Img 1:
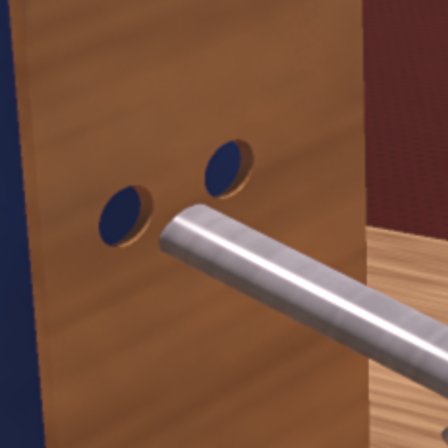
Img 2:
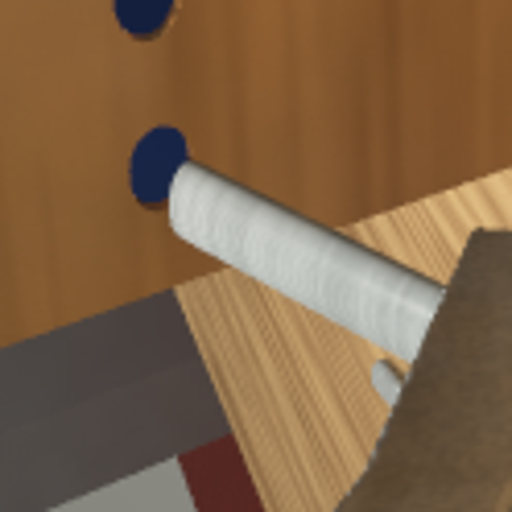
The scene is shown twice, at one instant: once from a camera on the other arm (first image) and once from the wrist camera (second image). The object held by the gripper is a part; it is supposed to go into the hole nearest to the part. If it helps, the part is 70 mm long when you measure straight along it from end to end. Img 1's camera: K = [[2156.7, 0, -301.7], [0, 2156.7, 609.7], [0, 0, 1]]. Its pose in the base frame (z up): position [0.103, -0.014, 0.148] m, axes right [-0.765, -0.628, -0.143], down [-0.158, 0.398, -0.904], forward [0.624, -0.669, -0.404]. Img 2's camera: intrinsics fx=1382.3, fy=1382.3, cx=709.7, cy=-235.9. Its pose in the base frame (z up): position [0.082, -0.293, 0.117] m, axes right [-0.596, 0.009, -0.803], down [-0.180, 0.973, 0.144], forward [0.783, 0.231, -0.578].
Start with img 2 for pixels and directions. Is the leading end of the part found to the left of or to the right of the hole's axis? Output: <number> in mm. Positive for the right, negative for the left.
0.8
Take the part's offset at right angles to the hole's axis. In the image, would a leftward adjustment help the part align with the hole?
Yes
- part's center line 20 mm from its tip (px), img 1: [341, 308]
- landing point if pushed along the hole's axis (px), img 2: [168, 165]
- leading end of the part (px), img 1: [181, 227]
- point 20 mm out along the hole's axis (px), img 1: [287, 230]
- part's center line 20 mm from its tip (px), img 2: [328, 272]
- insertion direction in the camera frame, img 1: [-0.69, -0.20, 0.69]
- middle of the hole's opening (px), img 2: [161, 169]
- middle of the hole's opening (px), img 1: [126, 216]
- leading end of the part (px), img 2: [188, 199]
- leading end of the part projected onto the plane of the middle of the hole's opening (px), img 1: [128, 222]
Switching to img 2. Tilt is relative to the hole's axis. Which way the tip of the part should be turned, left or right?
It should be turned to the right.
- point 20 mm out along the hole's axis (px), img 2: [224, 276]
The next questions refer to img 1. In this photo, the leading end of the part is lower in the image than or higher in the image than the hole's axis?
lower
